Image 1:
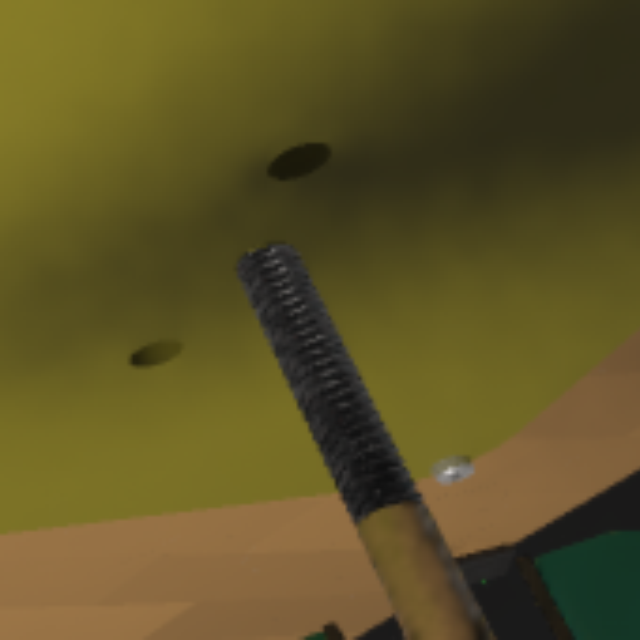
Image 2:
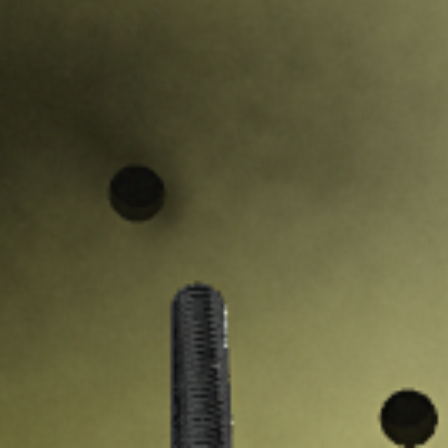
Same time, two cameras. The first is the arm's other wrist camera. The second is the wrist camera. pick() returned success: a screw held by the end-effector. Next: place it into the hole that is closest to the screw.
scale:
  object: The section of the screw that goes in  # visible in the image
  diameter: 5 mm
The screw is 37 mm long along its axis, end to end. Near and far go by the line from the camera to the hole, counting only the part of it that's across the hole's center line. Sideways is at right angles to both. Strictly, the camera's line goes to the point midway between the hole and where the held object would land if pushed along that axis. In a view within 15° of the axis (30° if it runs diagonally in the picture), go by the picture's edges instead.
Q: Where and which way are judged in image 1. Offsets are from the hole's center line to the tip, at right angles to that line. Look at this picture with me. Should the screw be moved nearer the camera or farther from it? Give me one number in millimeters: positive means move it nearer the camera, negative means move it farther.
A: -6 mm

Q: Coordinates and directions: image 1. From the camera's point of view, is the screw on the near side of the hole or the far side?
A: The near side.

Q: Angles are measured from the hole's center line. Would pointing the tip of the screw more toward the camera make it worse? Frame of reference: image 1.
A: No

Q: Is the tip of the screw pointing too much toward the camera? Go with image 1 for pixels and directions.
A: No

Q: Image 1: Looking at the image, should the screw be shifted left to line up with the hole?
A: No

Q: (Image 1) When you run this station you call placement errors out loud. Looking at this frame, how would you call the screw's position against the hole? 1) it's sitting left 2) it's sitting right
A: 1

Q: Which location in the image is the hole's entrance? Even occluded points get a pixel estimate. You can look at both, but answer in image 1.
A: [299, 161]

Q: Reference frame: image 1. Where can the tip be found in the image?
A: [265, 260]

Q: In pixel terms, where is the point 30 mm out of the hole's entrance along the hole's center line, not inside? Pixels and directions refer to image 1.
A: [513, 549]

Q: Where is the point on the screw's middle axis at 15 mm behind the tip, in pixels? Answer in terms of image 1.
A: [359, 452]

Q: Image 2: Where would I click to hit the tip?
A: [198, 306]

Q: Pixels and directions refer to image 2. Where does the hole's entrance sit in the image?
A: [136, 193]

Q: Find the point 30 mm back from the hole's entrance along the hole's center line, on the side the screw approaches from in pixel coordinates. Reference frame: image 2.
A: [122, 383]

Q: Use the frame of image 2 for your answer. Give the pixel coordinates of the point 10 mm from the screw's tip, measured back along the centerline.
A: [200, 389]

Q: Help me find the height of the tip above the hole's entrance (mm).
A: 9

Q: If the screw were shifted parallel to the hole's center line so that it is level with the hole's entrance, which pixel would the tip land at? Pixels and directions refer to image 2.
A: [197, 256]

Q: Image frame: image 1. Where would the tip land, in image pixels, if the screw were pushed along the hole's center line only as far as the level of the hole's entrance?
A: [215, 160]
